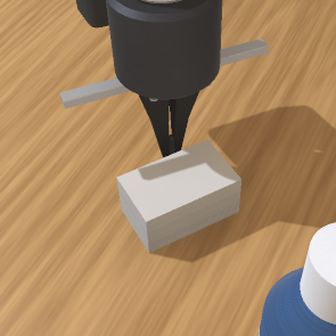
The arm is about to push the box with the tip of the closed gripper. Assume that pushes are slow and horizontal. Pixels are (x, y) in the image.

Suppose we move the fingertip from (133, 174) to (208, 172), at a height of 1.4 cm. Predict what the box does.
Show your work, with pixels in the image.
In the image, it goes mostly right.
The center of mass is at (179, 194).
The push's line passes above the center of mass.
Pushing right, above the center of mass, turns it clockwise.
Answer: It slides, and turns clockwise by about 20° (seen from above).
